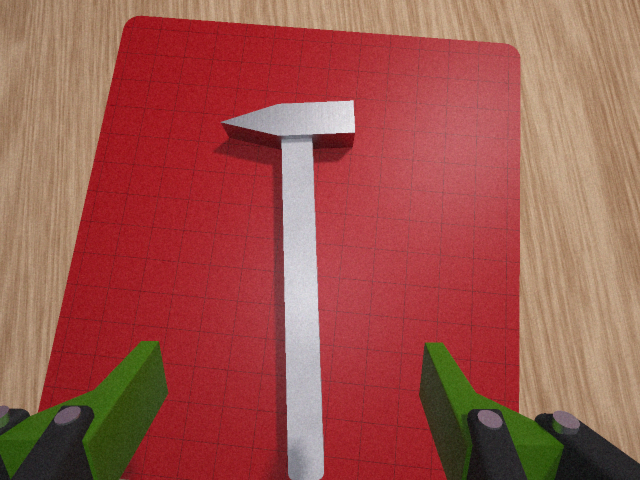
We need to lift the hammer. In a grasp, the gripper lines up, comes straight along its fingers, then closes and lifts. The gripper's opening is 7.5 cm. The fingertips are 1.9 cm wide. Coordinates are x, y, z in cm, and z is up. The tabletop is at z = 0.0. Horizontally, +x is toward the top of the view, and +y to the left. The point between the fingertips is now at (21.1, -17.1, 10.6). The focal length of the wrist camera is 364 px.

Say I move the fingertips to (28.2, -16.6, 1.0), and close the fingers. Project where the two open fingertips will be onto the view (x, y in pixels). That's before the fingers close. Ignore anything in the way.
(236, 214) and (364, 214)

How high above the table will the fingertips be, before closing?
1.0 cm

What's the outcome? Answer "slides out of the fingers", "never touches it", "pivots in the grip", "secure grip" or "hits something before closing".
secure grip

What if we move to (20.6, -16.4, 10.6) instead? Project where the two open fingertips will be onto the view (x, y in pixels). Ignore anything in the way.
(137, 386) and (396, 388)

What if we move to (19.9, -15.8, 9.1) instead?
(142, 398) and (370, 400)
